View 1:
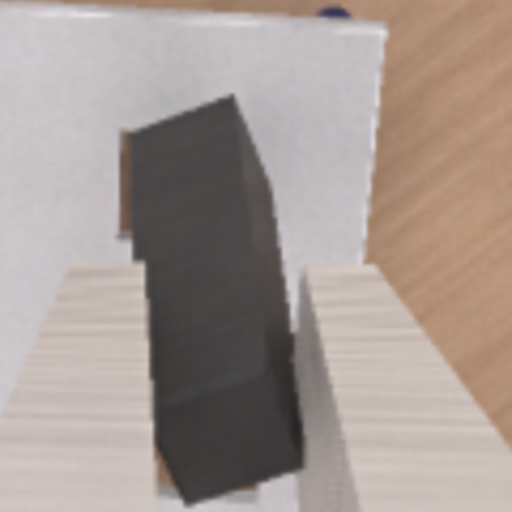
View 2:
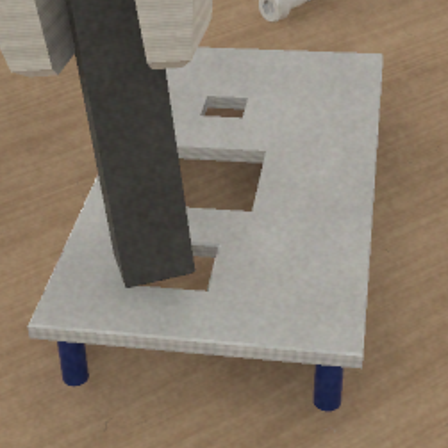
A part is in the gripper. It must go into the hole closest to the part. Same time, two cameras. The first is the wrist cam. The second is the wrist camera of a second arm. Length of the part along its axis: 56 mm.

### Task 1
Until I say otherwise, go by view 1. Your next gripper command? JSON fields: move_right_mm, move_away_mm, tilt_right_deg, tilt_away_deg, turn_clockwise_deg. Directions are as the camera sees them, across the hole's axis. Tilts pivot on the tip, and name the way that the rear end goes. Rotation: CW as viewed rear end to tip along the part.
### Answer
{"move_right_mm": -1.9, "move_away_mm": 6.4, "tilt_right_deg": -7, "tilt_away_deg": -4, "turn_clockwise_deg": 23}
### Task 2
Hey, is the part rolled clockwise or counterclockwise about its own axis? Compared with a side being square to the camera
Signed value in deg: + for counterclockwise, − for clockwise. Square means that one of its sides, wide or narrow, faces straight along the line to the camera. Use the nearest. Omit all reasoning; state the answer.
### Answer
16
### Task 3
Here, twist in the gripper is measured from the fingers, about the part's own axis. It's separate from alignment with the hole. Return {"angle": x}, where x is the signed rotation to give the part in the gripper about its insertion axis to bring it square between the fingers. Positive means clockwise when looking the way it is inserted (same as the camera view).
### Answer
{"angle": 23}
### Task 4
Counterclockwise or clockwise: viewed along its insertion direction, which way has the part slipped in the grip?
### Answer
It has slipped counterclockwise in the grip.
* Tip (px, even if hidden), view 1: (200, 156)
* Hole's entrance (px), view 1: (178, 191)
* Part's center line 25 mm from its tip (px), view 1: (210, 268)
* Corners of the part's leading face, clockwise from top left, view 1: (137, 132), (229, 98), (263, 180), (172, 212)
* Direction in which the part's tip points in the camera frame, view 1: [-0.01, -0.58, 0.82]
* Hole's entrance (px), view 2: (175, 263)
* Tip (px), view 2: (154, 265)
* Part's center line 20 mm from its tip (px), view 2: (136, 165)
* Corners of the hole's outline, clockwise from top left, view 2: (146, 239), (218, 244), (206, 289), (130, 283)
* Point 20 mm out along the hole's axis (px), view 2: (170, 171)
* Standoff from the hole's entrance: 3.9 mm
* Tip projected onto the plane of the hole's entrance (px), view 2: (155, 282)
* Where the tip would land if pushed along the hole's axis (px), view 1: (202, 143)
